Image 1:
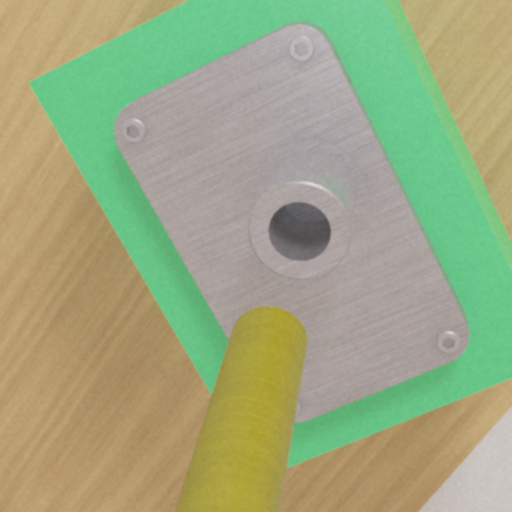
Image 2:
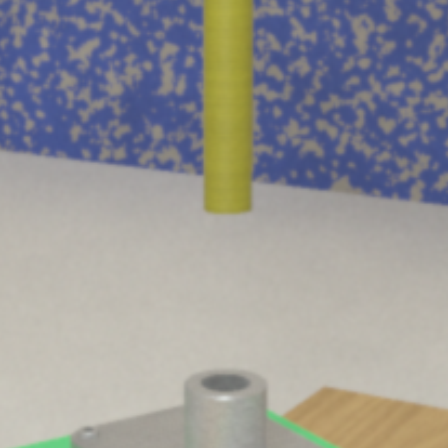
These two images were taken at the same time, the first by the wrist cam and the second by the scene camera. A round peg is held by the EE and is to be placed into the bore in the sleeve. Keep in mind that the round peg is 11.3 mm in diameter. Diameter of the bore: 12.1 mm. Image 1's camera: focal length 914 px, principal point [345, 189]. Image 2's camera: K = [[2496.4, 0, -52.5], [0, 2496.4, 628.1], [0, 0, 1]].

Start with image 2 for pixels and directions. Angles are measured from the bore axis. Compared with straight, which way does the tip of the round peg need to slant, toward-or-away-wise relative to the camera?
Away from the camera

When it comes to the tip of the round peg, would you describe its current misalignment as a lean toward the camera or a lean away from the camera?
Toward

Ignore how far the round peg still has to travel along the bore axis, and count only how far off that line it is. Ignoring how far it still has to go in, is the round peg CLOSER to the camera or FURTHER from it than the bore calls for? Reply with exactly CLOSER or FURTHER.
FURTHER

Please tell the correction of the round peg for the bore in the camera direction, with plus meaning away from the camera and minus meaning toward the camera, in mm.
-1.5 mm
